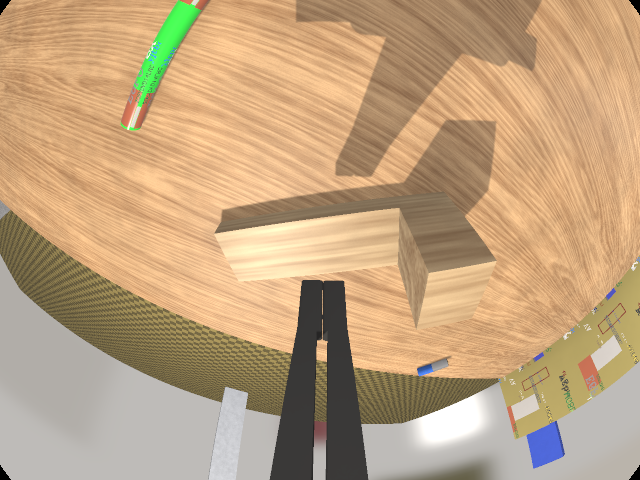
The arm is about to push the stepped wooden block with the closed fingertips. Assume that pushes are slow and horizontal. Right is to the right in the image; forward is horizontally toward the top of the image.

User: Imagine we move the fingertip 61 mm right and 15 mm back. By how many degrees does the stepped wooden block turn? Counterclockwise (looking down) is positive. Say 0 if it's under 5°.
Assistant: 0
